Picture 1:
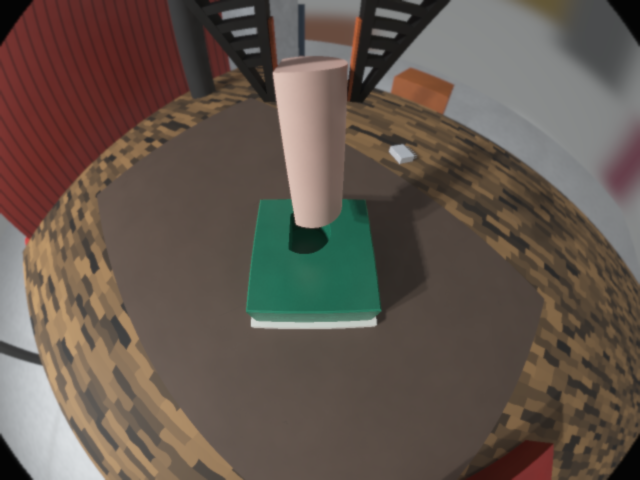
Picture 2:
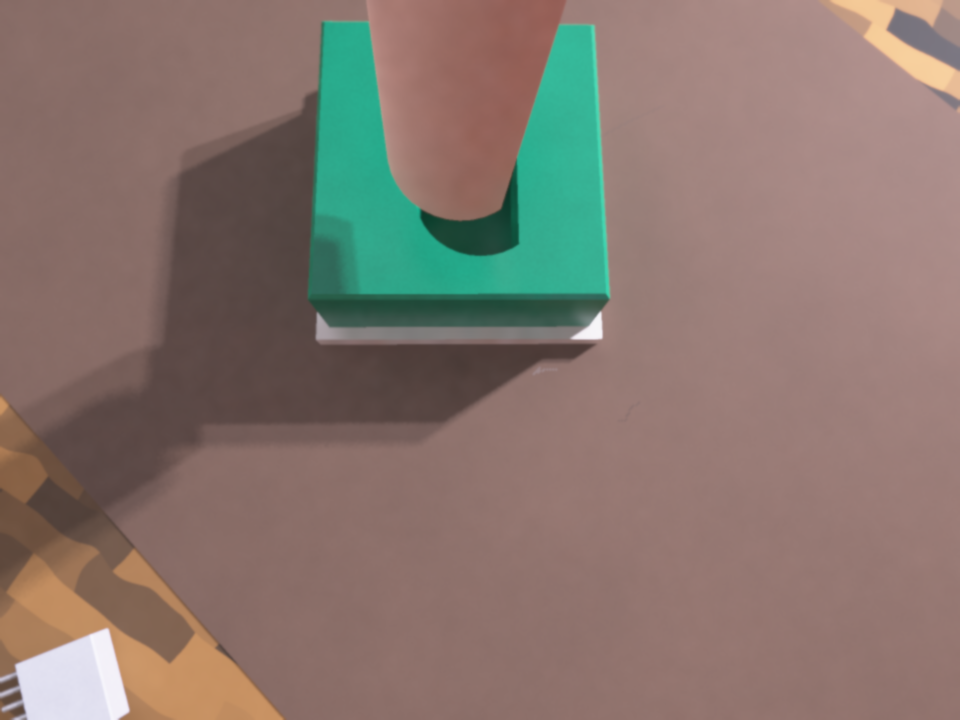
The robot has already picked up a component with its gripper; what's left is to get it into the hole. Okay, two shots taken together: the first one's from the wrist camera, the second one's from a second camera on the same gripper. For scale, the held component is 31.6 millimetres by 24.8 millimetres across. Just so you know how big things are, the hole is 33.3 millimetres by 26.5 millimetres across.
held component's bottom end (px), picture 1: [313, 205]
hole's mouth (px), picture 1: [304, 230]
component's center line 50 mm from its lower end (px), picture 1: [307, 122]
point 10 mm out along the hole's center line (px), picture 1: [304, 221]
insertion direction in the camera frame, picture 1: [-0.03, 0.51, 0.86]
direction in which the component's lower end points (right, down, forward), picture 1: [0.03, 0.58, 0.81]
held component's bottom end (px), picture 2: [459, 151]
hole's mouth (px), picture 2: [479, 195]
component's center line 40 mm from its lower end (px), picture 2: [472, 34]
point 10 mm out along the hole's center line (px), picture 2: [481, 176]
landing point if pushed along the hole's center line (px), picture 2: [459, 200]
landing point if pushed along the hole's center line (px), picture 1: [313, 228]

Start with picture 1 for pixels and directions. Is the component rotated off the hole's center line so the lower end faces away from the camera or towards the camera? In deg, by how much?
towards, 5°

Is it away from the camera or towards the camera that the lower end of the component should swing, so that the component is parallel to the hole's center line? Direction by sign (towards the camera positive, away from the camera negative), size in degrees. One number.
-5

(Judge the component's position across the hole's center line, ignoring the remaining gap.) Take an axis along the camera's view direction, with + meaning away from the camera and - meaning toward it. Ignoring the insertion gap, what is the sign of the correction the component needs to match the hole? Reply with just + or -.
-

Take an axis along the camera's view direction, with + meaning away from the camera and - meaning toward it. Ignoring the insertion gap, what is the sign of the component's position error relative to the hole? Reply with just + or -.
+

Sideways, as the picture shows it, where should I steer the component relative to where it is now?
Further left

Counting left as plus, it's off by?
-5.3 mm

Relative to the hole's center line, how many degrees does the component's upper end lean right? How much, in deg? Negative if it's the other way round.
-3

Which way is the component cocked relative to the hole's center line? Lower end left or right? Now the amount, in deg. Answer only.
right, 3°
